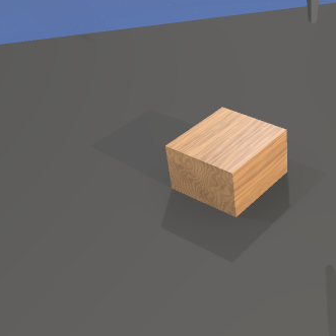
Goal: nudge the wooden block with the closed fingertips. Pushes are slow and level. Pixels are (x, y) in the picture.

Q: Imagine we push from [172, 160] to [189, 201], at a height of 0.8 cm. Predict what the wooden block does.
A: It slides, and turns counterclockwise by about 35° (seen from above).
